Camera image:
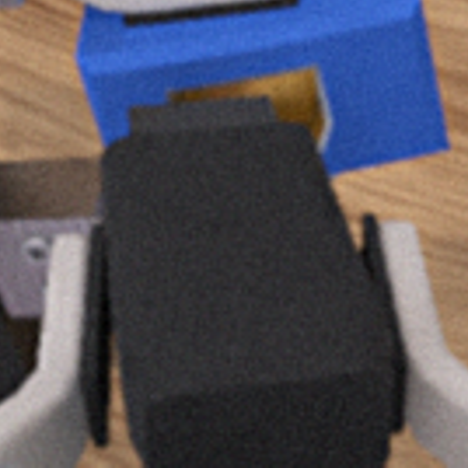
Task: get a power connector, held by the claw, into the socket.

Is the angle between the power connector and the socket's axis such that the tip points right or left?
left
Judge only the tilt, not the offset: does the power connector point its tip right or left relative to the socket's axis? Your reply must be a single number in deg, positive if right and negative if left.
-7
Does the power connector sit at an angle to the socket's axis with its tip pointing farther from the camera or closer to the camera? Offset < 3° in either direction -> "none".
none
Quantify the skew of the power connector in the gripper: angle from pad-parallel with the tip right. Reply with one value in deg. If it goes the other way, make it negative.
-6
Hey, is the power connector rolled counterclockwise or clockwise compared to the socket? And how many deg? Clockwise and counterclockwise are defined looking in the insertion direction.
clockwise, 10°
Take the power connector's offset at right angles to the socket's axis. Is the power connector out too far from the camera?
Yes
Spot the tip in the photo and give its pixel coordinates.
(201, 144)
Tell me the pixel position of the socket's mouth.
(254, 127)
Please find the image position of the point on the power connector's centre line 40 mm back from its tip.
(261, 405)
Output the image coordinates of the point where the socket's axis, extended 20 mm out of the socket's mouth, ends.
(262, 242)
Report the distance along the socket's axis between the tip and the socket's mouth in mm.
1.9 mm
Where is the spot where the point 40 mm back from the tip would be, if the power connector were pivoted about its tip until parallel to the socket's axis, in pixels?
(203, 414)
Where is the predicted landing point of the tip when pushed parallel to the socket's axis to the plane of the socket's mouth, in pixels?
(201, 134)
